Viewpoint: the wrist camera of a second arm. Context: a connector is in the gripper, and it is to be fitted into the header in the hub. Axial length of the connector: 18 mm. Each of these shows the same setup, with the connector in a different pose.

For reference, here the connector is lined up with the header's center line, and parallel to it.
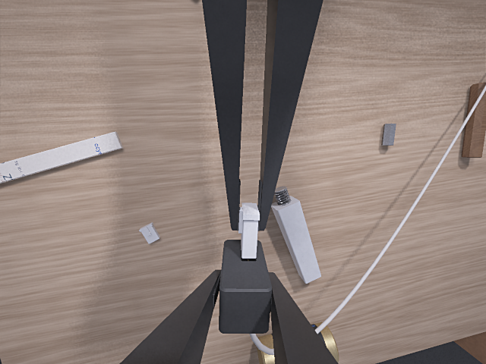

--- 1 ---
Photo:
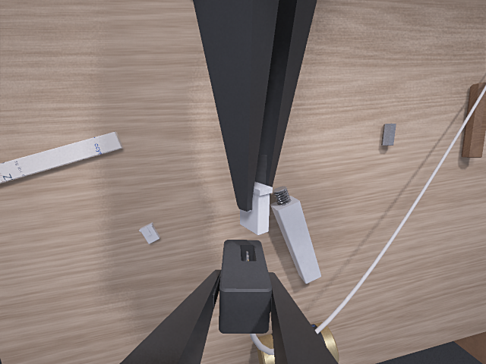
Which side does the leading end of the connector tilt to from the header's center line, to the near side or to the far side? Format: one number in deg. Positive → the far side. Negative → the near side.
2

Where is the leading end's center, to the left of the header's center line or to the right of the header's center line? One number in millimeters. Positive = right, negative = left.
1.8

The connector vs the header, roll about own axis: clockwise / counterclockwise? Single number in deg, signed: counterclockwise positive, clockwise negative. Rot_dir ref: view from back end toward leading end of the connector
34

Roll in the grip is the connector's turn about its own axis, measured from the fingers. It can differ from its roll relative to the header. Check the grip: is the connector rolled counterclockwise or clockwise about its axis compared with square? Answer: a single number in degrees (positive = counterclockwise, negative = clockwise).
-12

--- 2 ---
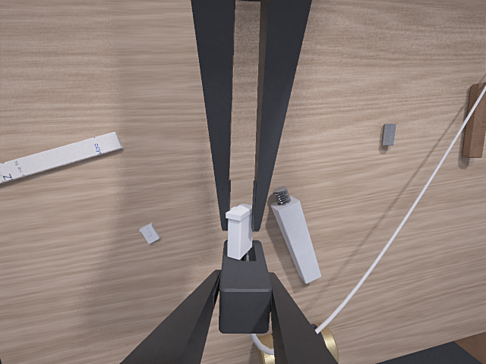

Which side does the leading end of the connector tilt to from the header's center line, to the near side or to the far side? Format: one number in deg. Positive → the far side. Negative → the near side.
-1

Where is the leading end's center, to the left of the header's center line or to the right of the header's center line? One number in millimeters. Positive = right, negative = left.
-3.1

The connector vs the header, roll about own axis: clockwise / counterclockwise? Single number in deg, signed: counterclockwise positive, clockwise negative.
-28

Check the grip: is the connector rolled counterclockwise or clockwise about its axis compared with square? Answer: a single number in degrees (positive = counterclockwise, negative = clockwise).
-28

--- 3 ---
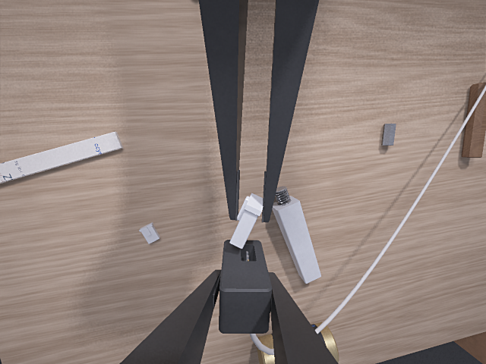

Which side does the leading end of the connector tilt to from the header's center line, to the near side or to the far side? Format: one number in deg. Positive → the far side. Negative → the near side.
6

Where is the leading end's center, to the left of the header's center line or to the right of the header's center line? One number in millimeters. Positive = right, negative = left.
-4.0

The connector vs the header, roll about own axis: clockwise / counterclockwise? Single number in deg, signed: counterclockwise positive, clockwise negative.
-12

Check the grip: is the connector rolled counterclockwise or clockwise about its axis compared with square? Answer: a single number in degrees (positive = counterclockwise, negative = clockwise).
-5

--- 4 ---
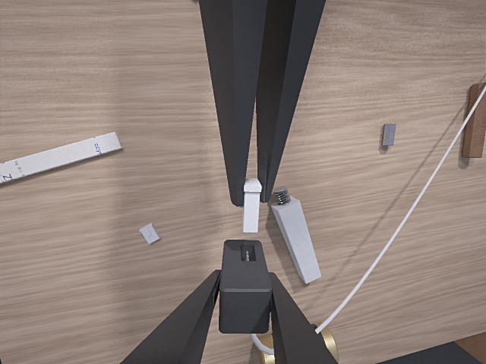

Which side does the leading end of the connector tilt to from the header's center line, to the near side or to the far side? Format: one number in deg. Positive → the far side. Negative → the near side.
0

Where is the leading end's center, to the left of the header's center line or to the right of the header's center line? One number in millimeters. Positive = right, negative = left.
0.0

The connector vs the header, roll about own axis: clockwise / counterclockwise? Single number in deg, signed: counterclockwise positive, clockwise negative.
0

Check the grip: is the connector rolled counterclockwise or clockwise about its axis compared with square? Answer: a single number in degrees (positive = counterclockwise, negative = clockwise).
-28

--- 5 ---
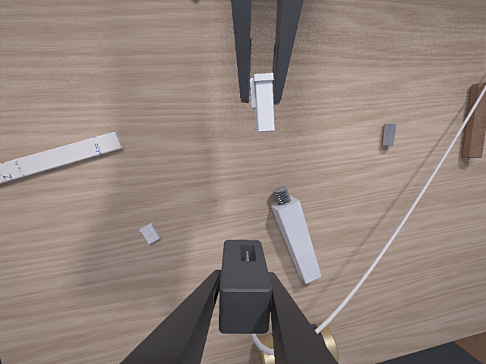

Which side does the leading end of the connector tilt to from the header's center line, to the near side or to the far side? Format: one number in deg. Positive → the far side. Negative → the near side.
1

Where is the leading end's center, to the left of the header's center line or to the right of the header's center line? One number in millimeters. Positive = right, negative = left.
3.8

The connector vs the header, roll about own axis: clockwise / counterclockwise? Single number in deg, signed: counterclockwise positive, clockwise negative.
-2

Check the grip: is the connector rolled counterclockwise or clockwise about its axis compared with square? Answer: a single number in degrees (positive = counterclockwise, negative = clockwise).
0

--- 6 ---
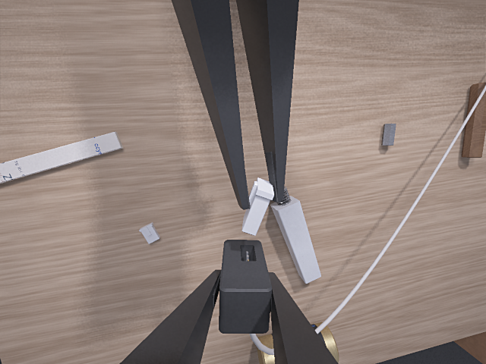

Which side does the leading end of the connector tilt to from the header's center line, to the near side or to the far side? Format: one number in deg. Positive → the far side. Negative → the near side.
6

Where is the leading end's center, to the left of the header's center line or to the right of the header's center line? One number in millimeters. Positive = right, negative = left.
0.0

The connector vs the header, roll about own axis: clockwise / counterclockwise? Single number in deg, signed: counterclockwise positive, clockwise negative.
-5

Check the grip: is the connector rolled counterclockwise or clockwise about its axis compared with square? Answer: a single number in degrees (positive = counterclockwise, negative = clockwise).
-25

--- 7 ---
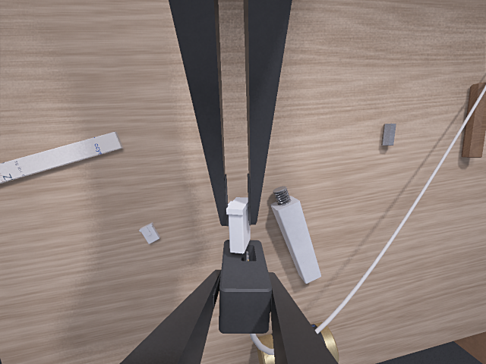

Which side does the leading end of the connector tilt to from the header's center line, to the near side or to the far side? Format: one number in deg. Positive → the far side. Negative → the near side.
1

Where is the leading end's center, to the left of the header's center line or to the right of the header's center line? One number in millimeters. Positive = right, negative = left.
-3.0

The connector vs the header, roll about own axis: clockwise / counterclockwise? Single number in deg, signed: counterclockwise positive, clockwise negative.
-16

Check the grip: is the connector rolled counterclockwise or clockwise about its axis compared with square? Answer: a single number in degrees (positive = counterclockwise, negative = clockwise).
-16
